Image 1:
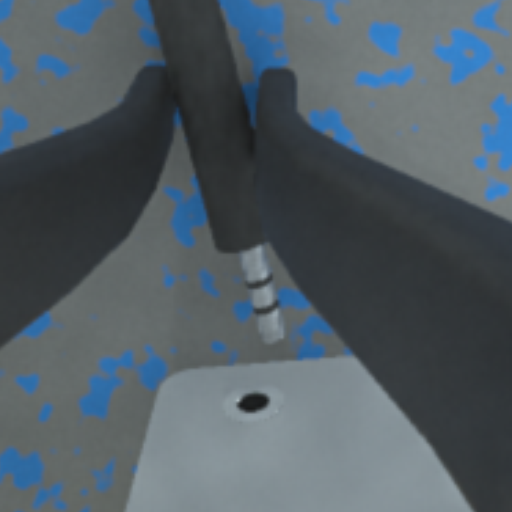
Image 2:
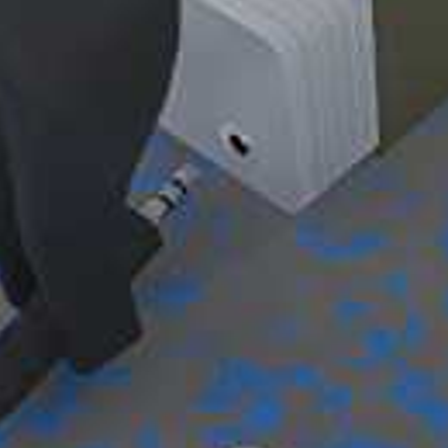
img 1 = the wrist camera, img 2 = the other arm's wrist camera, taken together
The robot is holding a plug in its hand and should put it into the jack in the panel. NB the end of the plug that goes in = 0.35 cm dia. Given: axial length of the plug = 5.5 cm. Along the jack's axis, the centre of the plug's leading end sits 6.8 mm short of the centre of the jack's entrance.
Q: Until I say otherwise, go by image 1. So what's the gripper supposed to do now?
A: Swing the plug's tail end 10 degrees to the right, pivoting on its leading end. Move the plug 4 mm to the left and 2 mm nearer to the camera. Then guide it straight in.
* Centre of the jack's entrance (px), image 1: (253, 402)
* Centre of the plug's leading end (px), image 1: (275, 338)
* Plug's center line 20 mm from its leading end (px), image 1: (235, 191)
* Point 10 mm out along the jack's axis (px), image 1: (246, 326)
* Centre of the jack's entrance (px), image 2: (238, 144)
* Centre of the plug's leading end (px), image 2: (194, 170)
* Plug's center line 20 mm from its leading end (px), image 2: (114, 255)
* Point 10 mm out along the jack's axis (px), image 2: (192, 181)
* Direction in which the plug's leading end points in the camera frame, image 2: [0.52, -0.65, 0.55]
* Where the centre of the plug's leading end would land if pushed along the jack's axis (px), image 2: (225, 145)
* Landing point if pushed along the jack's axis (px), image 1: (279, 389)

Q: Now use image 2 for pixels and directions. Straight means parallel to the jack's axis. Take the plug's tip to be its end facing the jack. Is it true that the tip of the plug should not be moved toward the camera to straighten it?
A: No

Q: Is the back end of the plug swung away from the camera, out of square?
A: No
